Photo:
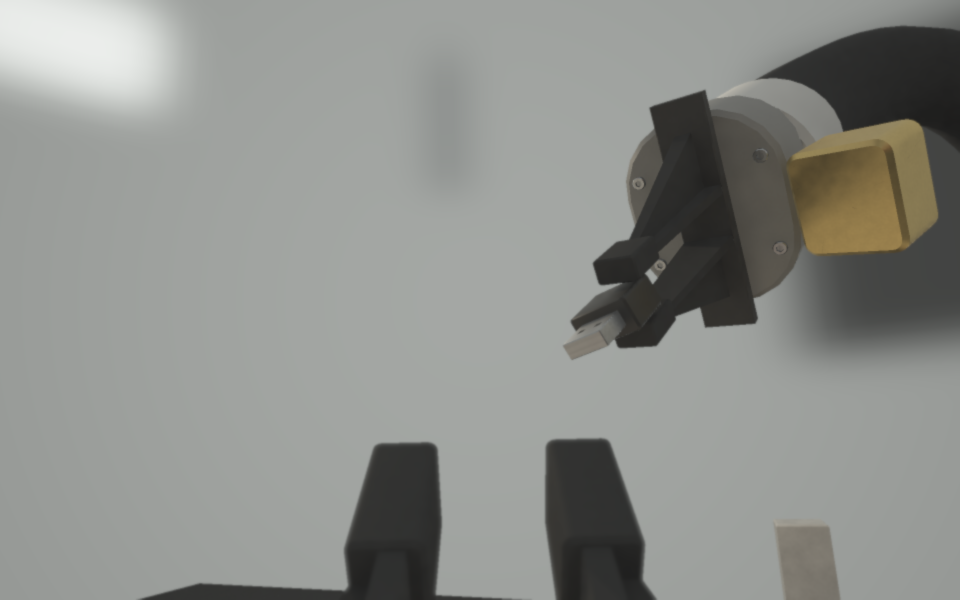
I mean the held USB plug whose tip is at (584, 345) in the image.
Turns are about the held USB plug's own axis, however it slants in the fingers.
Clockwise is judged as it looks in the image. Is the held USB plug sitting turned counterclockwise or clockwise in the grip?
counterclockwise

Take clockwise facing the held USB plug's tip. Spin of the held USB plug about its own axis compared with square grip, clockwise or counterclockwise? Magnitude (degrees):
16 deg counterclockwise

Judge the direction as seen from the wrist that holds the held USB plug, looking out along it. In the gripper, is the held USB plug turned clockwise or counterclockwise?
clockwise

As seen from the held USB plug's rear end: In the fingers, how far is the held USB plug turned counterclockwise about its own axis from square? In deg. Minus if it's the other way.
-16
